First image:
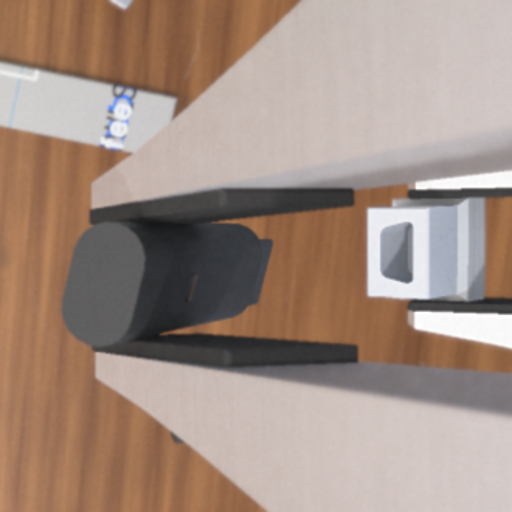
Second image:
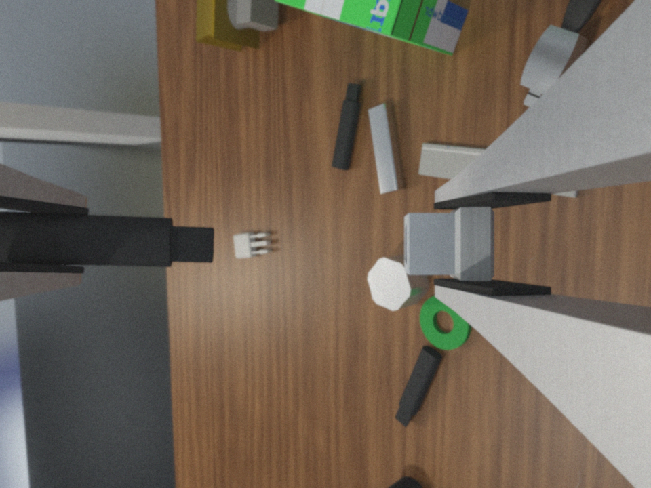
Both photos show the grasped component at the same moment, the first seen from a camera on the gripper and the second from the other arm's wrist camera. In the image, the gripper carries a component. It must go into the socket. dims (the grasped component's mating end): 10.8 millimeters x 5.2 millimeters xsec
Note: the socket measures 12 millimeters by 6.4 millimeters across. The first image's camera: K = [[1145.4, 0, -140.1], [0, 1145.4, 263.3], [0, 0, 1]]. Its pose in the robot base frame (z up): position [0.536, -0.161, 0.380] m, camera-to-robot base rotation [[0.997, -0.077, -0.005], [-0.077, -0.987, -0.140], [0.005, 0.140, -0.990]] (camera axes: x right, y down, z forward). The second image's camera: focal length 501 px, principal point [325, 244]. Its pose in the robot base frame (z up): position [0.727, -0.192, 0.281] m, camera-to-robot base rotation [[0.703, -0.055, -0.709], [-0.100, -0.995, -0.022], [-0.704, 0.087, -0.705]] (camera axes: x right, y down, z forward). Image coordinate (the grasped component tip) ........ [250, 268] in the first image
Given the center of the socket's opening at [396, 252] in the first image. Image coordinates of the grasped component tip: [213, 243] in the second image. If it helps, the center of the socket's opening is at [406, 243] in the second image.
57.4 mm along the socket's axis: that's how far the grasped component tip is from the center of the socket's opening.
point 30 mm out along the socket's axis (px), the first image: [319, 260]
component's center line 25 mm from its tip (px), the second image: [125, 241]
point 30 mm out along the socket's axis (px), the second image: [305, 243]
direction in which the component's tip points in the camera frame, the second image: [0.98, 0.03, 0.18]
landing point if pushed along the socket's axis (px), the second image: [406, 243]
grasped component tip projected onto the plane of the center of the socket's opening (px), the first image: [410, 252]

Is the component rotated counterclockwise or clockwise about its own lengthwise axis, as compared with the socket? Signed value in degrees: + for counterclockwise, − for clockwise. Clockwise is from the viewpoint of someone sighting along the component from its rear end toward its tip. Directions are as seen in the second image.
-13.7

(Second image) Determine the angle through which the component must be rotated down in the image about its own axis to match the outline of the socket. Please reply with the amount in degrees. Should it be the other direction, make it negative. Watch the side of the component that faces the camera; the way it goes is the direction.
-13.7

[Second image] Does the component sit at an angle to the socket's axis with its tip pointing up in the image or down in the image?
down

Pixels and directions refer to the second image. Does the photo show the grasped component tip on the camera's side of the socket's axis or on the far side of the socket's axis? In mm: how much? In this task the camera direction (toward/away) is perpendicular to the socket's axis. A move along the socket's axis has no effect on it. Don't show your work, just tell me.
3 mm to the camera's side

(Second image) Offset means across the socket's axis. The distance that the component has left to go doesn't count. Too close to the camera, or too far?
Too close.

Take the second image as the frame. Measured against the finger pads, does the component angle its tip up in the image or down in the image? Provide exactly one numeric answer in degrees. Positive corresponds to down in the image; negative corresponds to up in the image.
-1.8

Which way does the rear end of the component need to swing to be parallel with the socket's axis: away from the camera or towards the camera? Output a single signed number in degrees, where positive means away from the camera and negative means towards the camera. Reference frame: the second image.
15.0

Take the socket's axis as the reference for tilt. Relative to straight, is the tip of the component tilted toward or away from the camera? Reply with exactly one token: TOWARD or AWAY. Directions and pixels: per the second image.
AWAY

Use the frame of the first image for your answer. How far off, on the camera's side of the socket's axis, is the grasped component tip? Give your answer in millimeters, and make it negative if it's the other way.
3
